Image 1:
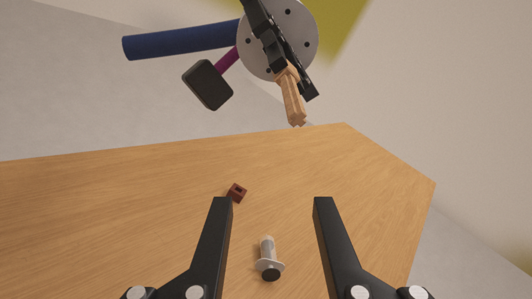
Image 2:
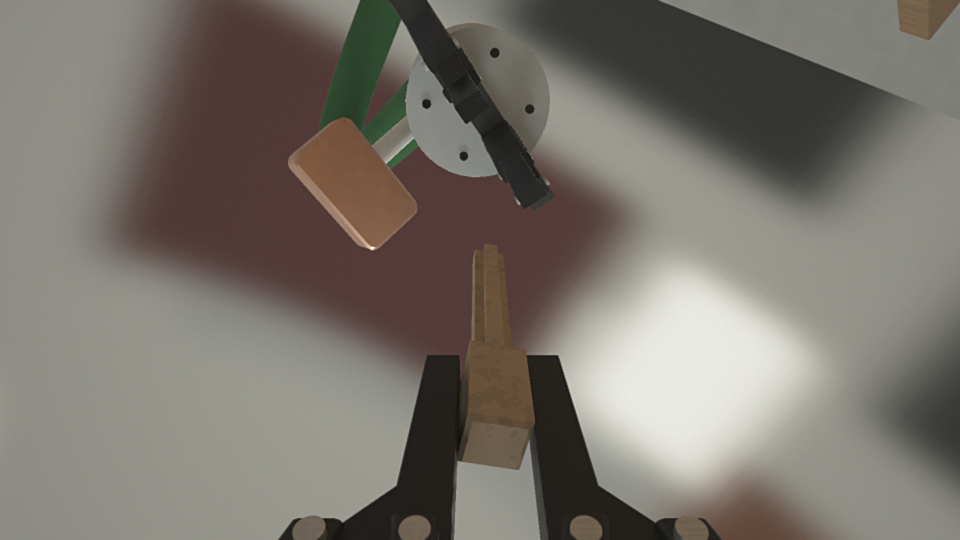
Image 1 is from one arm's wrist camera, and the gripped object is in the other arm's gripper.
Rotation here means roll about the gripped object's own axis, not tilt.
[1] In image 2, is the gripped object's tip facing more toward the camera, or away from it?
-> Away

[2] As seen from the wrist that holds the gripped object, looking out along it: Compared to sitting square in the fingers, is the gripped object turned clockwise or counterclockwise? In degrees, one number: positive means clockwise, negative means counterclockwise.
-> +12

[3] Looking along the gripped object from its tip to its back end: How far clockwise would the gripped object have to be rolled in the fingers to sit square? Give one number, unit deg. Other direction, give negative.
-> +12

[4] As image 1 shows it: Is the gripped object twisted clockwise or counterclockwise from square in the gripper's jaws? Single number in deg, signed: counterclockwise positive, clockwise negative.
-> +12

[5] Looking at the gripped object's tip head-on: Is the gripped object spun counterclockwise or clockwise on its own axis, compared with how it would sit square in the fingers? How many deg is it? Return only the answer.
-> 12 deg counterclockwise
